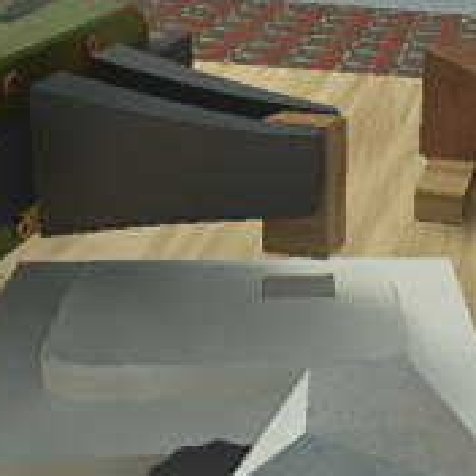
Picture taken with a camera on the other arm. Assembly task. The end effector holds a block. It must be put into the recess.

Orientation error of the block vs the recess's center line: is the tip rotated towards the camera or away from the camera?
towards

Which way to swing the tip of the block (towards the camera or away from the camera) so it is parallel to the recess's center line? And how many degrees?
away, 7°

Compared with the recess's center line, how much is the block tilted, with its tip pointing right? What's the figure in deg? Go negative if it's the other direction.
1

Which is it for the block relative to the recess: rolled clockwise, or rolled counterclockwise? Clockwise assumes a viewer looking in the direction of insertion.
clockwise

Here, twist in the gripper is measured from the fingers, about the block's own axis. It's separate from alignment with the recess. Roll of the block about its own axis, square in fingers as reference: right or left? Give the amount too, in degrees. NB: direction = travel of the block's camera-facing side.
left, 8°

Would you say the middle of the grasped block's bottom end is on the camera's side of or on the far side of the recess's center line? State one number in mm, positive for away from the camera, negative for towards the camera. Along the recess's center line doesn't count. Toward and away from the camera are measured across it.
-1.5
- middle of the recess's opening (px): (299, 285)
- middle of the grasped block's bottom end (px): (304, 250)
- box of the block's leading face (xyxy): [265, 241, 342, 260]
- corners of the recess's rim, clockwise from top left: (263, 274), (333, 273), (336, 297), (262, 298)
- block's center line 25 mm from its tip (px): (305, 137)
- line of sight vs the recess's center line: 63°
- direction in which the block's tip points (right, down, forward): [-0.03, 0.98, 0.20]
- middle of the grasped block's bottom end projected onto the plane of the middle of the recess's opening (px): (303, 288)
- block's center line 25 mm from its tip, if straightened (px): (306, 141)
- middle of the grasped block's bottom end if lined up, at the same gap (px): (299, 247)
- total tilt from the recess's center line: 8°
